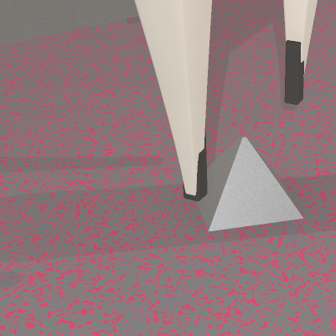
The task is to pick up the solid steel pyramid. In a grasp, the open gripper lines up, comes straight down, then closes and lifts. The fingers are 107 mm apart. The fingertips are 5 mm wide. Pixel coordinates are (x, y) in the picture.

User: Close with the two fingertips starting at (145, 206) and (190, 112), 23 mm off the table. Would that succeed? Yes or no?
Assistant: No
